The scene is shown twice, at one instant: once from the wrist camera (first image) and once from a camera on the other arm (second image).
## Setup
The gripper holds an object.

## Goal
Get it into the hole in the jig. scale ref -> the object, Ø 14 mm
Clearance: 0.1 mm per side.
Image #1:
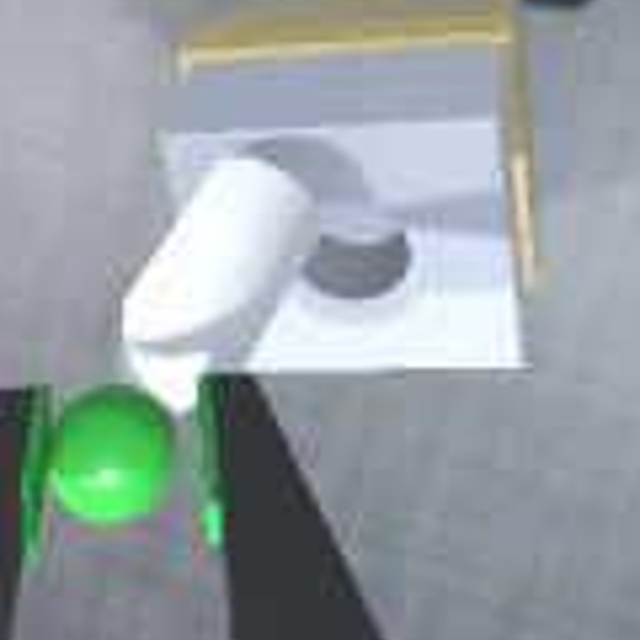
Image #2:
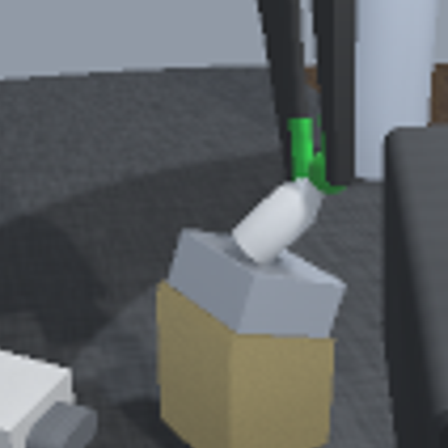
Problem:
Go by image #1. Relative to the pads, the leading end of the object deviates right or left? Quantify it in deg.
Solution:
33 deg right
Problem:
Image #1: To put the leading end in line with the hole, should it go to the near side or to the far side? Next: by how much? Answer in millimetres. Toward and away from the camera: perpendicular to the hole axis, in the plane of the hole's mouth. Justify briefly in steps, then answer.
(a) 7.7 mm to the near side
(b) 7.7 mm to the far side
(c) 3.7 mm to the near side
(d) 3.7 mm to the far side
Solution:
Image #1: leading end at [270, 195], hole at [349, 252]
Image #2: leading end at [249, 248], hole at [260, 254]
Let g be the gap along the axis, d the offset away from image #1's camera, and s the offset to the right in image #1
s ≈ -10.1 mm
In image #1 it looks -4.4 mm out along the axis: 0.62 g + 0.78 d + 0.04 s = -4.4
In image #2 it looks 0.7 mm out along the axis: 0.98 g + 0.07 d + 0.19 s = 0.7
Solving: g = 3.2 mm, d = -7.7 mm
Answer: b
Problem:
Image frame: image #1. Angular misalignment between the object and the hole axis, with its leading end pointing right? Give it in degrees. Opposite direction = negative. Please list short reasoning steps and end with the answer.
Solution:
Leading end at [270, 195]
30 mm back along its center line: [124, 433]
If it were straight, that would be at [213, 390]
The difference has a component of 84.4 px left
At about 10.72 px/mm, that's 84.4 / 10.72 = 7.9 mm
Its back end leans asin(7.9 / 30) = 15° that way, so its leading end points right
Answer: 15
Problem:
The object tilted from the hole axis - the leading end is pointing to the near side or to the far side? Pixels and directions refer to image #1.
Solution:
Near side
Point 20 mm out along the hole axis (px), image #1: [326, 374]
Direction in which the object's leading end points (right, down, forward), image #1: [0.45, -0.68, 0.58]
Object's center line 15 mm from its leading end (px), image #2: [286, 213]
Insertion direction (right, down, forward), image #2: [-0.30, 0.91, 0.27]
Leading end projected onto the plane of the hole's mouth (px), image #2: [246, 259]
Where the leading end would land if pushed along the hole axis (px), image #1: [275, 178]
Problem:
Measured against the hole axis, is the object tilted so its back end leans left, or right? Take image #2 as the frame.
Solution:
Right
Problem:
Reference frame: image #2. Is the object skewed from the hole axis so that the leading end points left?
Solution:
Yes
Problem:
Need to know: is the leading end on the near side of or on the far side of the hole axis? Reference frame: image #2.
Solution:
Near side
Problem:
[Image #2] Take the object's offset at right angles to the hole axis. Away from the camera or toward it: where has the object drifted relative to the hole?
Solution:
Toward it
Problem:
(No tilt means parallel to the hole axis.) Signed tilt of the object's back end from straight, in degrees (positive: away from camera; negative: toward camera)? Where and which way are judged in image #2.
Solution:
-7°
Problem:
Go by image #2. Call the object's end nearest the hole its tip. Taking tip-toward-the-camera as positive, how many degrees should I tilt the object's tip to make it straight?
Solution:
7 degrees
